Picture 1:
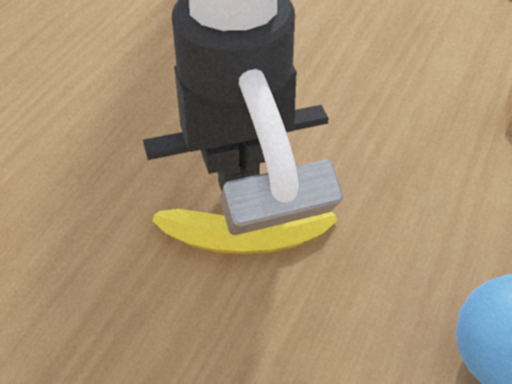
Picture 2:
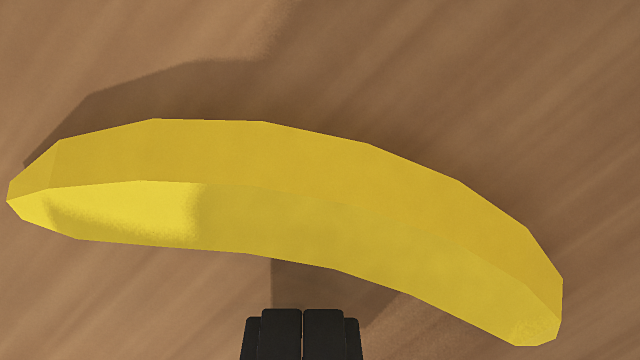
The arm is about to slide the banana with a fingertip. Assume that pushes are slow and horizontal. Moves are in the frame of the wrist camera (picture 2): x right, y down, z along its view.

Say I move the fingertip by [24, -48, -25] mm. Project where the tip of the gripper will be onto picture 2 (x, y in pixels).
[435, 122]

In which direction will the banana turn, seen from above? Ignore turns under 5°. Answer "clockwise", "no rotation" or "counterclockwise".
counterclockwise

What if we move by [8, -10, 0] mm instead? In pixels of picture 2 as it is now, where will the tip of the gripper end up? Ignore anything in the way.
[335, 308]
